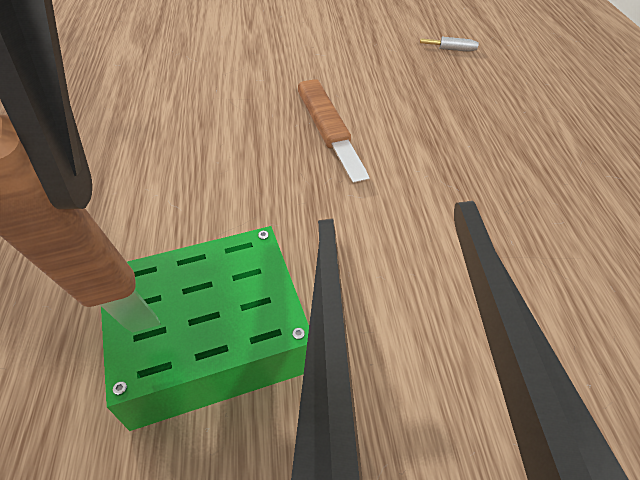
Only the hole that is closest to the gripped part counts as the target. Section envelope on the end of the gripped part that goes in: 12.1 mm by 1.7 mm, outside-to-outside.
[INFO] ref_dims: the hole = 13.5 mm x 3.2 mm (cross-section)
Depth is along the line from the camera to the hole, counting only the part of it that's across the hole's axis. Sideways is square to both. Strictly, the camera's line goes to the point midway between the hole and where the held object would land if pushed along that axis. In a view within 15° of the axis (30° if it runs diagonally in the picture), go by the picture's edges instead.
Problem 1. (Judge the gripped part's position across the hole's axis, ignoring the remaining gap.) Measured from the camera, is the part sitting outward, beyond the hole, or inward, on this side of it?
Inward
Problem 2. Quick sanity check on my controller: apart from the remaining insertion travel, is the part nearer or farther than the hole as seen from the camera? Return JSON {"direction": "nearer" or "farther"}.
{"direction": "nearer"}
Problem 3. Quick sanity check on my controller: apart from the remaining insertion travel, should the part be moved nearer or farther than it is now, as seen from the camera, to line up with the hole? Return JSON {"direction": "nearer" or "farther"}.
{"direction": "farther"}
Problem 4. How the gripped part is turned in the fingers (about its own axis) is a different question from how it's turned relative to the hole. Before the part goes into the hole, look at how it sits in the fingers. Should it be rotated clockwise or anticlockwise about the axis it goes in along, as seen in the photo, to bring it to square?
It should be rotated clockwise.
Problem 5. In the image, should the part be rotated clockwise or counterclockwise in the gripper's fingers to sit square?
clockwise
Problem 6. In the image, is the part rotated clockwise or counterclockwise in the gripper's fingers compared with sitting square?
counterclockwise
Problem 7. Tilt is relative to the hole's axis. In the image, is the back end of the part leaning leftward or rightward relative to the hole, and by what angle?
Leftward, 5.8°
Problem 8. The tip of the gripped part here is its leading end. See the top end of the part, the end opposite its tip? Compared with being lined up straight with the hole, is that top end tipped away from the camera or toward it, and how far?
Toward the camera, 9.2 degrees.
